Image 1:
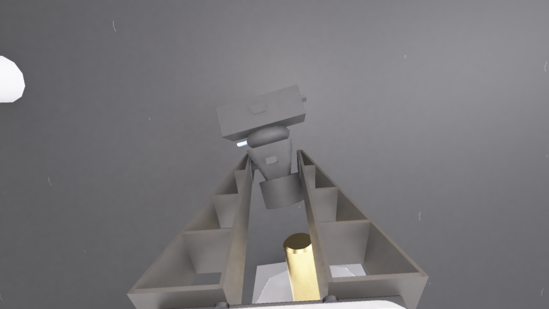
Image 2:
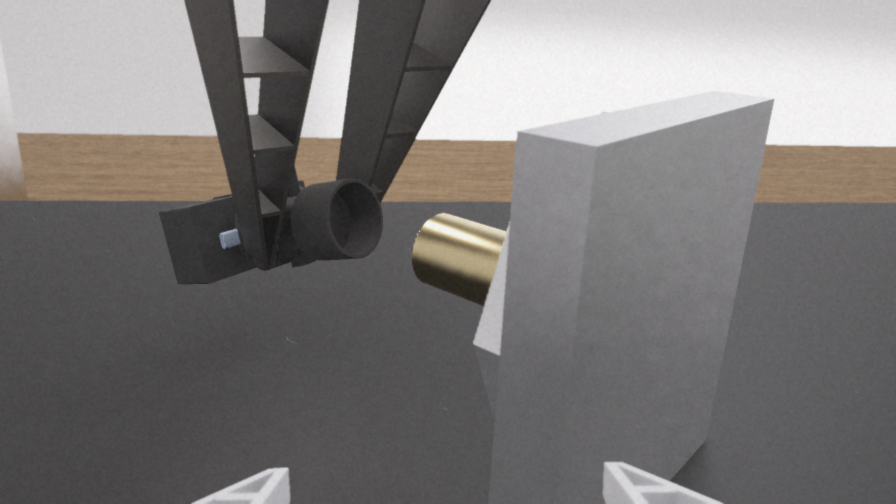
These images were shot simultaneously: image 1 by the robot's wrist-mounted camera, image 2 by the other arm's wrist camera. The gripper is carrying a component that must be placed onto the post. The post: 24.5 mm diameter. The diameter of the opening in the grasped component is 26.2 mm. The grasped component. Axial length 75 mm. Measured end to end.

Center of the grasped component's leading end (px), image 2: (356, 218)
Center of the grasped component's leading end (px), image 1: (285, 203)
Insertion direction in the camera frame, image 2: [0.76, 0.26, -0.60]
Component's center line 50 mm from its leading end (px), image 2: (266, 227)
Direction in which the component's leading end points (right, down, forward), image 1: [0.26, 0.96, -0.08]
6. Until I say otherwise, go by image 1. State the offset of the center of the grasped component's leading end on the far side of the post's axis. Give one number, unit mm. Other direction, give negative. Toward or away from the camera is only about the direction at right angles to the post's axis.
-3.0
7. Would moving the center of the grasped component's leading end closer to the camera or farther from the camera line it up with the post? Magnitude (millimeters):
Farther, 3.0 mm
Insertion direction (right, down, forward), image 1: [0.17, 0.96, 0.22]
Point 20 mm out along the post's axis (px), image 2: (390, 233)
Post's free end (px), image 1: (298, 240)
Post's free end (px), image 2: (432, 247)
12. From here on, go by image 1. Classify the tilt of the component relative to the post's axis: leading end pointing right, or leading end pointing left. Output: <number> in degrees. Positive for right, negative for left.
5
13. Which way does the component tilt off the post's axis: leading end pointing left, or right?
Right
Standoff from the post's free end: 33.0 mm
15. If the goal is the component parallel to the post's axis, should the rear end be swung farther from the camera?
No
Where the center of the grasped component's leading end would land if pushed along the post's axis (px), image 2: (424, 241)
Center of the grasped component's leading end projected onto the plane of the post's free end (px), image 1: (293, 244)
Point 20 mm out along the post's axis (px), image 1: (294, 216)
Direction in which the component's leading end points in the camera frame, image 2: [0.80, -0.05, -0.59]
